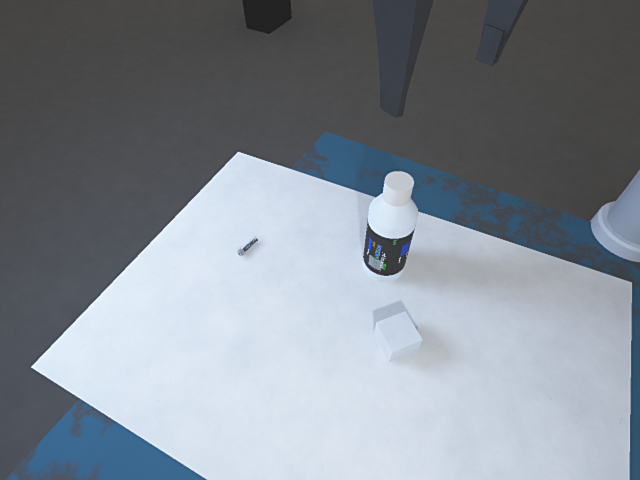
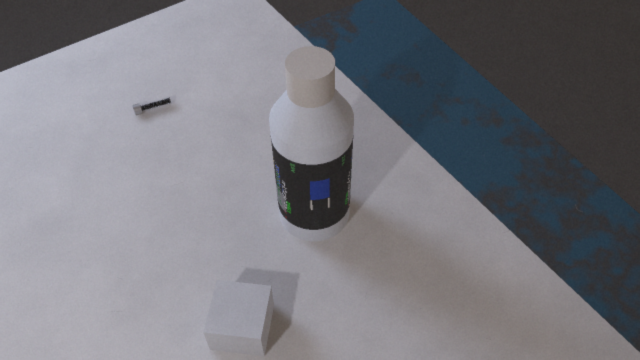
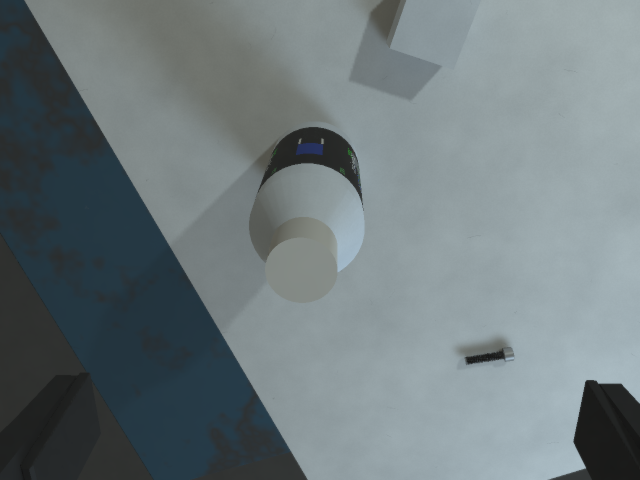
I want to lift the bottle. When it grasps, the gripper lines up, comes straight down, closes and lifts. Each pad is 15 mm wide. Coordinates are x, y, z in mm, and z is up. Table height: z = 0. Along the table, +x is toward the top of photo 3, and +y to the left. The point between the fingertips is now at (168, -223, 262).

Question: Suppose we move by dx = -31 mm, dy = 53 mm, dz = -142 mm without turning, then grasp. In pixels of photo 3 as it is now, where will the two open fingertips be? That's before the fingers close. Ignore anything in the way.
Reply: (103, 247) and (320, 249)

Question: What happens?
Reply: A finger hits the bottle on the way in.

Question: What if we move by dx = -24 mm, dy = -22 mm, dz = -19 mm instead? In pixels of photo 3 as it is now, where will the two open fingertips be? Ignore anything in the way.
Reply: (232, 436) and (628, 444)

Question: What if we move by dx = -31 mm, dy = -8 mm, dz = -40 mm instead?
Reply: (194, 404) and (537, 409)
